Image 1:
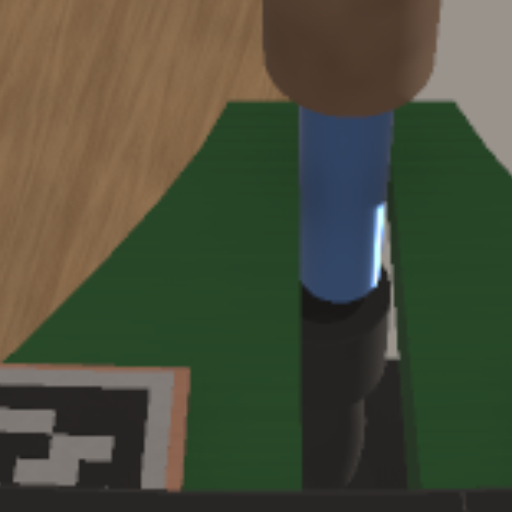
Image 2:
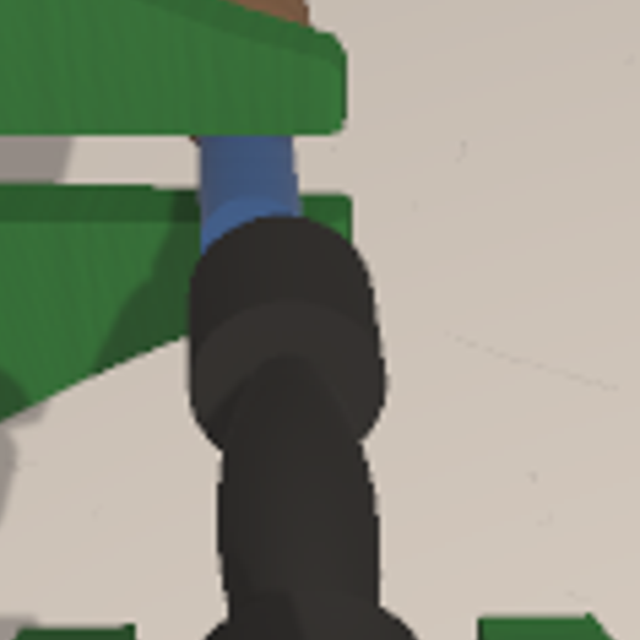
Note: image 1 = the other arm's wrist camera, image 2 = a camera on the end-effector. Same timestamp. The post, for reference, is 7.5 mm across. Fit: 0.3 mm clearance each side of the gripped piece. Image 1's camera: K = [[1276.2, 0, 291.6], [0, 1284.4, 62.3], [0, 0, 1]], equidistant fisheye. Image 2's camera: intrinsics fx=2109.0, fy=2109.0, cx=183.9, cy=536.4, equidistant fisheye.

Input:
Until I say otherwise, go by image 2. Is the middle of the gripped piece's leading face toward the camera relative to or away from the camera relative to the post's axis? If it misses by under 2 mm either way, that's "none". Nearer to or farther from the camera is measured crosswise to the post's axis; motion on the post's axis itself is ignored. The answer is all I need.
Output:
none
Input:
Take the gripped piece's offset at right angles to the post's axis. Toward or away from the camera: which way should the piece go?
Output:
Toward the camera
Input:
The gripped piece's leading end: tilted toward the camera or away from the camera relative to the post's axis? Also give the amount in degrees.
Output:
away, 0.9 deg
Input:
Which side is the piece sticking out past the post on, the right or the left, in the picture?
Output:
right
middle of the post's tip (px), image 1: (339, 268)
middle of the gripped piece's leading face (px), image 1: (324, 288)
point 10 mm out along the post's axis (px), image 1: (336, 327)
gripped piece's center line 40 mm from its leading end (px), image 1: (322, 473)
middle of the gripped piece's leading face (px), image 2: (280, 295)
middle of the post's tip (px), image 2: (252, 243)
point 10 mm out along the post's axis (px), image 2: (256, 311)
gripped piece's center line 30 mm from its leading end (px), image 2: (299, 543)
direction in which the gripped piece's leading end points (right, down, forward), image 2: [0.00, -0.57, 0.82]
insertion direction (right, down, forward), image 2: [0.00, -0.58, 0.81]
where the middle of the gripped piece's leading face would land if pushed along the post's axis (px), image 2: (277, 256)
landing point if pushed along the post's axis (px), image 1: (325, 252)
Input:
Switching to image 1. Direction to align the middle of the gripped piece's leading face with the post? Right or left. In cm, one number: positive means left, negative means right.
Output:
-0.13
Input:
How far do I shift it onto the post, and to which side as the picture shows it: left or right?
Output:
1.3 mm to the right
